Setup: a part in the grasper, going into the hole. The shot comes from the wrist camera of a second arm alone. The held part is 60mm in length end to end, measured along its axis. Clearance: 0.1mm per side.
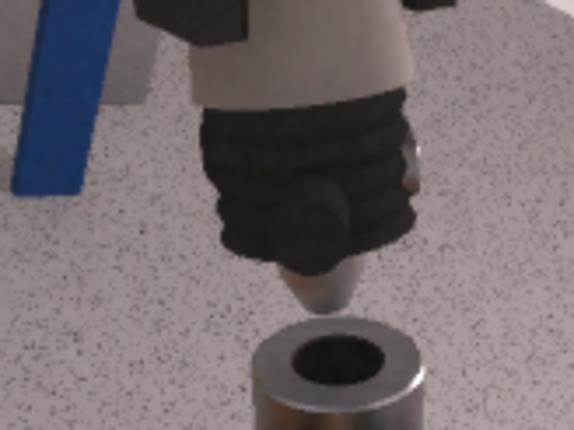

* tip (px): (326, 304)
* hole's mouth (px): (337, 359)
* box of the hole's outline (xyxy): [293, 336, 382, 384]
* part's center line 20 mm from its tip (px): (306, 122)
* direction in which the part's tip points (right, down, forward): [0.10, 0.88, 0.46]
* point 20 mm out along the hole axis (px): (335, 191)
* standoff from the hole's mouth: 6 mm
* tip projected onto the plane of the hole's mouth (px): (327, 351)
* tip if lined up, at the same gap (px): (337, 312)

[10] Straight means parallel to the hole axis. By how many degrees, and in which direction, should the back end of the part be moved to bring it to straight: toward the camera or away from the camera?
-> 6°, toward the camera

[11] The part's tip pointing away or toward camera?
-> toward

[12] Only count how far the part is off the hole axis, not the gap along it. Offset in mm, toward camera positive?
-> -2 mm

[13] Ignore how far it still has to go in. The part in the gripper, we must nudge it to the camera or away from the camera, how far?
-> To the camera, 2 mm.

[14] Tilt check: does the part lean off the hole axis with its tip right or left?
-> right
